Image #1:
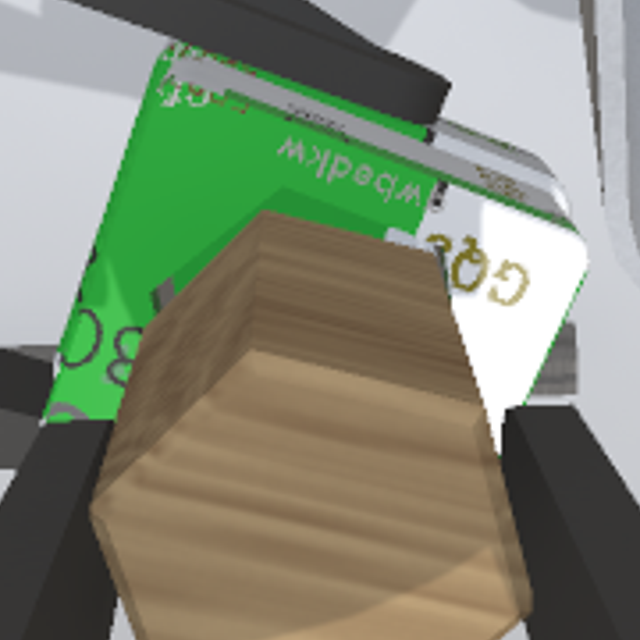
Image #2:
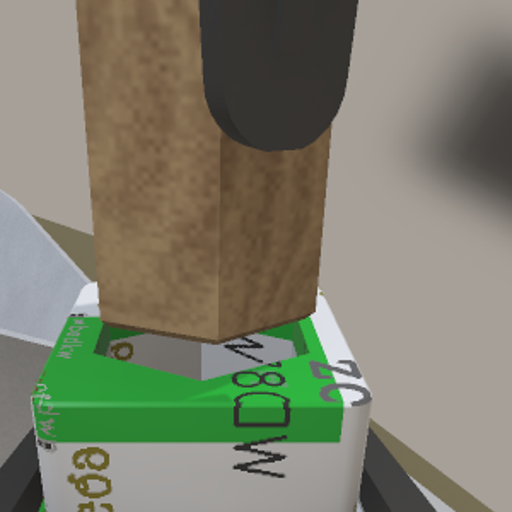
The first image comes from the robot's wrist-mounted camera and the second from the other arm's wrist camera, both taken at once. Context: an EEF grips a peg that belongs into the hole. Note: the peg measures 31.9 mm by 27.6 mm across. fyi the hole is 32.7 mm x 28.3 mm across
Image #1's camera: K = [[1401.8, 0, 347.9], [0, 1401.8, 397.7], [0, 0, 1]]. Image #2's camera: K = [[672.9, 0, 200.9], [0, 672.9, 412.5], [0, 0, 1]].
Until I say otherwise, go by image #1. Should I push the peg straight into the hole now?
Not yet. Twist the peg 6° clockwise, as seen from its tail end. Then guide it straight in.
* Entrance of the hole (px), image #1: (310, 350)
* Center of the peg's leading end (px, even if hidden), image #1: (310, 365)
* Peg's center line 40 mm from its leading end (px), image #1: (316, 567)
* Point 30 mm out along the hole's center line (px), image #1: (314, 479)
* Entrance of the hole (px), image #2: (201, 329)
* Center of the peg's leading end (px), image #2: (202, 303)
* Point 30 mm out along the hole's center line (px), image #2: (201, 95)
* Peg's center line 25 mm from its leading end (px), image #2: (202, 106)
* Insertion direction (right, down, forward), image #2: [0.00, 0.88, 0.48]
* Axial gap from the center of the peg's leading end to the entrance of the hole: 4 mm
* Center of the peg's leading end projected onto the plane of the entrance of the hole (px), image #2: (202, 329)
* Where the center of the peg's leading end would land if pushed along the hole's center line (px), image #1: (310, 351)

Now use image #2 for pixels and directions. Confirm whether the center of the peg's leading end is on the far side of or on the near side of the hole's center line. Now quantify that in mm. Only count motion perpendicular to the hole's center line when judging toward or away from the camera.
0 mm
